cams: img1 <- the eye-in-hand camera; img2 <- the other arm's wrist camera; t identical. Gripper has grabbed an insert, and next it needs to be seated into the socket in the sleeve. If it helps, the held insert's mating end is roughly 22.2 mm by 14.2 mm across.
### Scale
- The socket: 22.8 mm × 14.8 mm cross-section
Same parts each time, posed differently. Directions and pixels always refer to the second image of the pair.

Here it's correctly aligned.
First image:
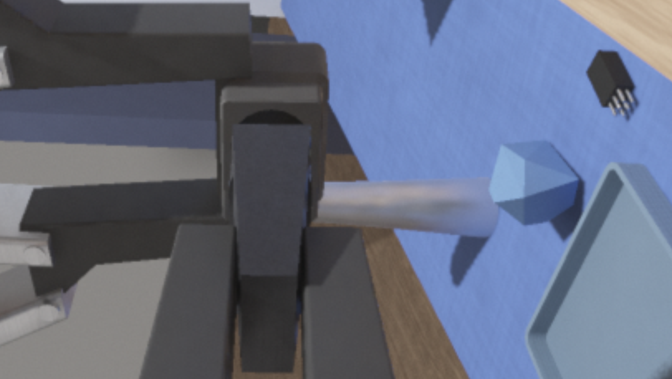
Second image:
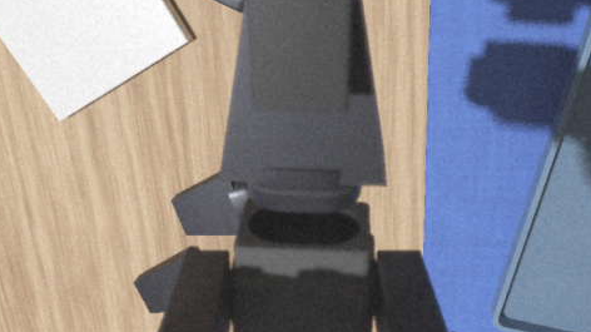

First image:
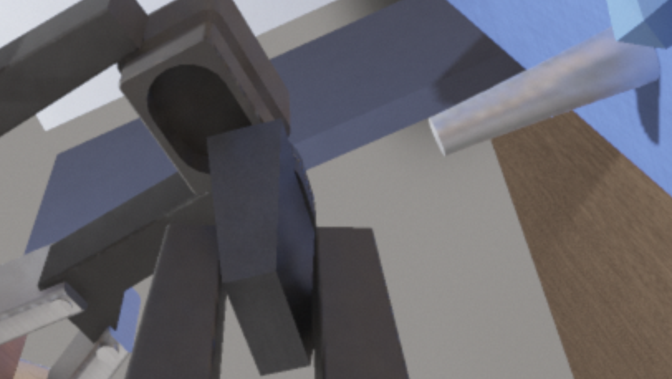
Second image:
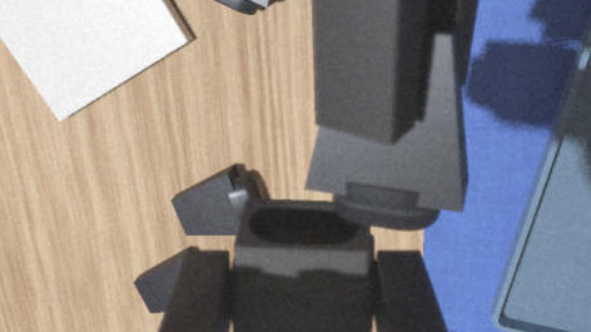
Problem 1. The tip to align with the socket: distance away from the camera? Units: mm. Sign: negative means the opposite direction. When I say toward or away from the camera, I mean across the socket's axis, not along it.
-4.6

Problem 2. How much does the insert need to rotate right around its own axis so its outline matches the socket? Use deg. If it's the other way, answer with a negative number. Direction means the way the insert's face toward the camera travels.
12.8

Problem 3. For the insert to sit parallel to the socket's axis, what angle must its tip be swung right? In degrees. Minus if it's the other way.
-0.3

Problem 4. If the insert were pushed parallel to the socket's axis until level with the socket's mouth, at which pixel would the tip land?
x=385, y=214
